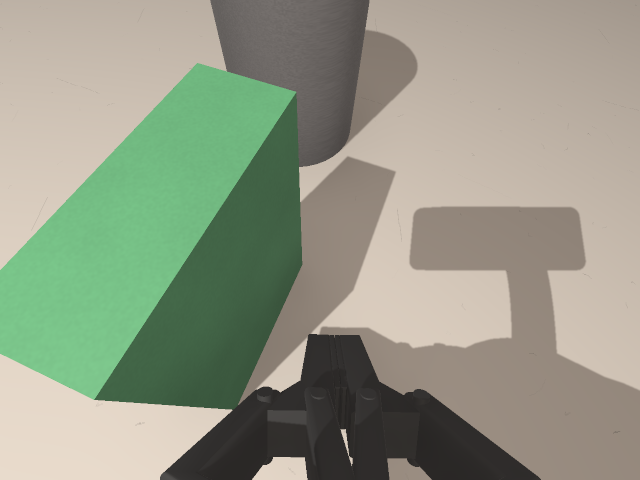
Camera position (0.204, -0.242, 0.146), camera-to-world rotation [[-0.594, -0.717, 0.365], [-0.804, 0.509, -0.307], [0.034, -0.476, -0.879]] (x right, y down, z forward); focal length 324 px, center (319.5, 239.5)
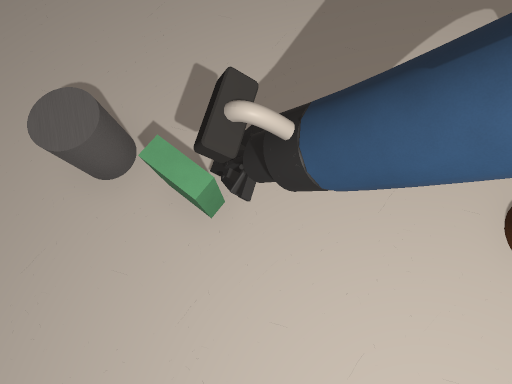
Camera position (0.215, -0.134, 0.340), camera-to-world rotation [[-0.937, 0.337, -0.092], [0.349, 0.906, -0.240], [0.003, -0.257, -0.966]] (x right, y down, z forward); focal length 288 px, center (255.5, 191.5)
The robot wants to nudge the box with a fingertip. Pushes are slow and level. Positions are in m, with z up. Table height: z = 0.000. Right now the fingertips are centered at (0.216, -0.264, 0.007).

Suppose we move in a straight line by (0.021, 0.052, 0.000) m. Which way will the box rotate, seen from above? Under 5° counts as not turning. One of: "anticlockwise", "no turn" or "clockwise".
clockwise
